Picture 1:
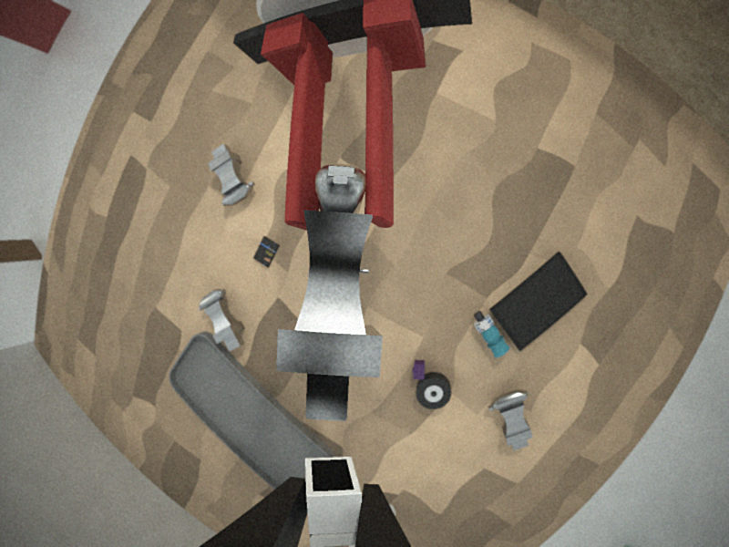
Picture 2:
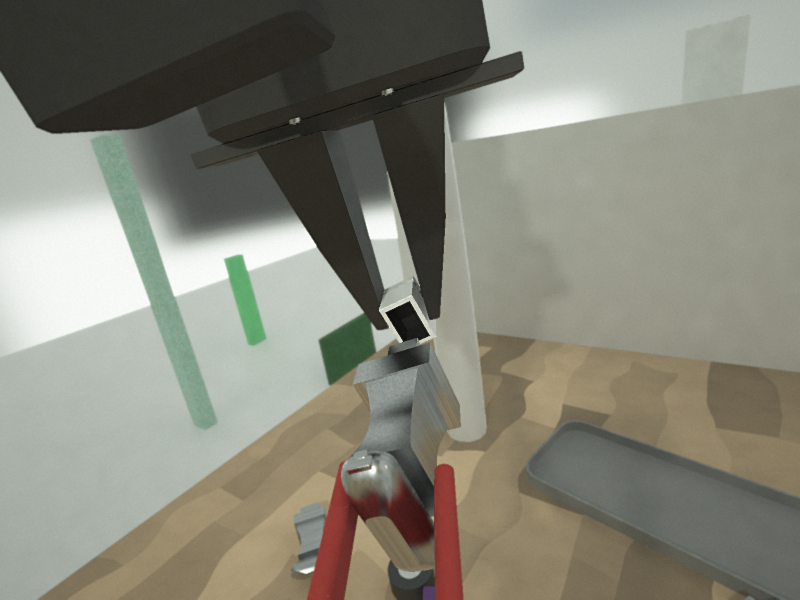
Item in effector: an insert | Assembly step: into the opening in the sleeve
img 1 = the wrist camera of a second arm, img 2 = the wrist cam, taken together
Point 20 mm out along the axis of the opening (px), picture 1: (329, 418)
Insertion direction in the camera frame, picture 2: [0.06, -0.42, 0.90]
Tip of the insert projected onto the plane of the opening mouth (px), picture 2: (414, 332)

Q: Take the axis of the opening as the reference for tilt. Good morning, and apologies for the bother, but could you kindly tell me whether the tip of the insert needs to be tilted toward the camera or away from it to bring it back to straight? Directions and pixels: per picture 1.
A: Away

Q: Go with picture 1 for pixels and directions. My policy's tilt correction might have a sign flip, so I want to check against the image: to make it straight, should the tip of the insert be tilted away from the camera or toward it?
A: The tip should be tilted away from the camera.

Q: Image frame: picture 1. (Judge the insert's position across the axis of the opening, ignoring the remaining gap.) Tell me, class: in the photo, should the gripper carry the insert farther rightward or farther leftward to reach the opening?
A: It should carry it farther rightward.

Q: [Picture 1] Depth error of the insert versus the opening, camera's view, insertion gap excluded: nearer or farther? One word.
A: farther
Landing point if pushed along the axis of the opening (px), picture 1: (328, 466)

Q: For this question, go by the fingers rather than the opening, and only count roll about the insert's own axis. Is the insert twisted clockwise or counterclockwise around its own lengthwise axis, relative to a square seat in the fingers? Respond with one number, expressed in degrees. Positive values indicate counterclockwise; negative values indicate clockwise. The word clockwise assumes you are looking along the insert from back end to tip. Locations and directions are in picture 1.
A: +22
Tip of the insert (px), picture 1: (327, 410)
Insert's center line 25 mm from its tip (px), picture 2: (407, 404)
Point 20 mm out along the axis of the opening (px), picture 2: (405, 348)

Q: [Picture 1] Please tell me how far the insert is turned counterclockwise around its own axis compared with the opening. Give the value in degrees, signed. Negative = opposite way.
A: -5

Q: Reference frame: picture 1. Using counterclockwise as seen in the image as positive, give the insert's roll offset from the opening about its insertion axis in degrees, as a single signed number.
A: -5
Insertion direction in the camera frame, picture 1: [-0.01, 1.00, -0.01]
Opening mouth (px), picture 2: (407, 324)
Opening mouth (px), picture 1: (331, 474)
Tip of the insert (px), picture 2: (412, 359)

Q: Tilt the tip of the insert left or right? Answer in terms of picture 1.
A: Right

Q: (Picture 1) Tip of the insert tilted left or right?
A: Left
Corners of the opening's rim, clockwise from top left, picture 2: (384, 312), (409, 300), (430, 335), (406, 346)
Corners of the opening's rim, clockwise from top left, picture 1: (311, 460), (346, 458), (354, 489), (312, 491)

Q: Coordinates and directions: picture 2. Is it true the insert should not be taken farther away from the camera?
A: Yes

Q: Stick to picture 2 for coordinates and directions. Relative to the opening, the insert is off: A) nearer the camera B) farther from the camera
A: B
